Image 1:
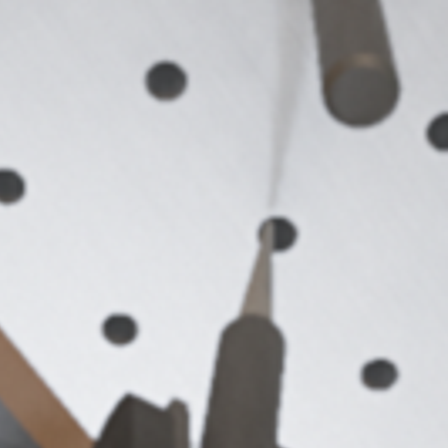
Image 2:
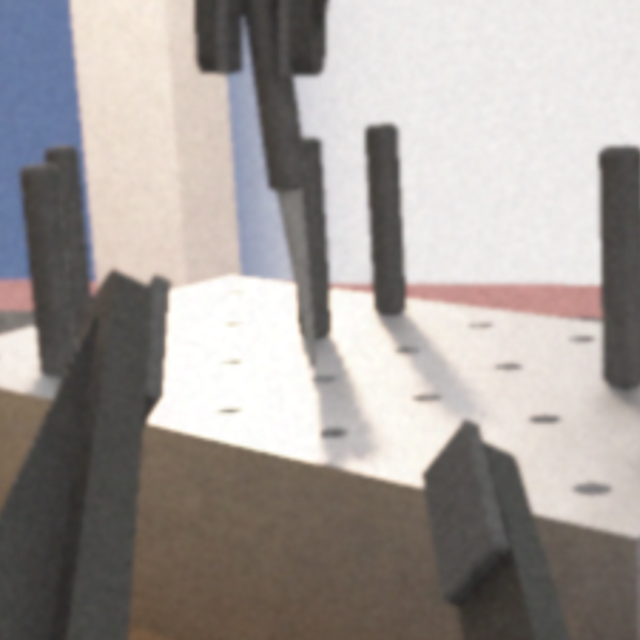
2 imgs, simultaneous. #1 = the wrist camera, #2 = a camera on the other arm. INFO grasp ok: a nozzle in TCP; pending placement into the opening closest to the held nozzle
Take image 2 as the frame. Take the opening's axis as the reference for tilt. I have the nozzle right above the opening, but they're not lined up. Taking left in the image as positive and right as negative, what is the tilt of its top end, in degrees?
4°
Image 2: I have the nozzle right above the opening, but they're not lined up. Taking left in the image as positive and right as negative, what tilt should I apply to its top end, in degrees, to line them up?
-4°
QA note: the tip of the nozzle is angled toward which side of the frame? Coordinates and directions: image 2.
Right
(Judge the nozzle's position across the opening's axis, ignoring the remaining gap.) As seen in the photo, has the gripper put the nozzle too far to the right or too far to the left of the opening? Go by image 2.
It has put it too far to the left.
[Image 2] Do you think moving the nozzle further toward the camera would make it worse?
No
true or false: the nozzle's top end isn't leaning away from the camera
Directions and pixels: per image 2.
false
